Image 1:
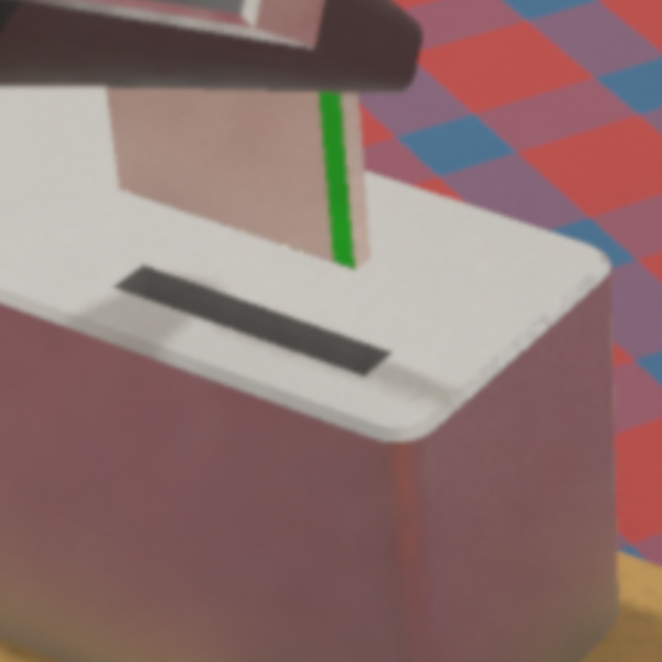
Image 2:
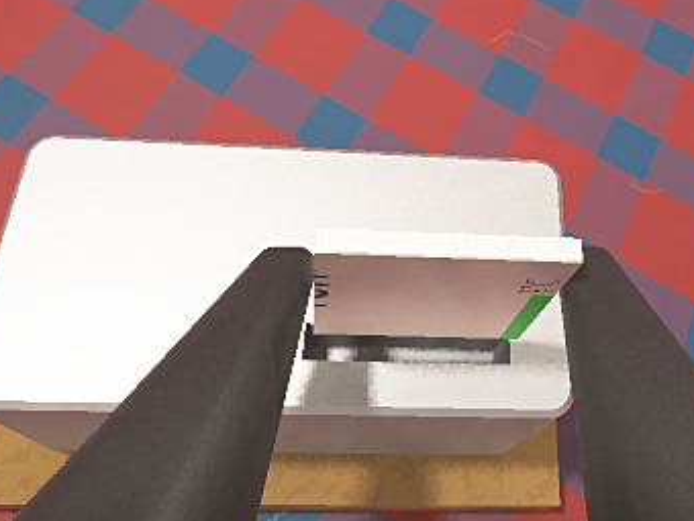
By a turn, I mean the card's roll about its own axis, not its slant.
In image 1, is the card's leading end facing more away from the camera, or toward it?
Away

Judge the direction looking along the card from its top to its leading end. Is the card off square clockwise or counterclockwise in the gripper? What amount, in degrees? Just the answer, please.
0.3° counterclockwise
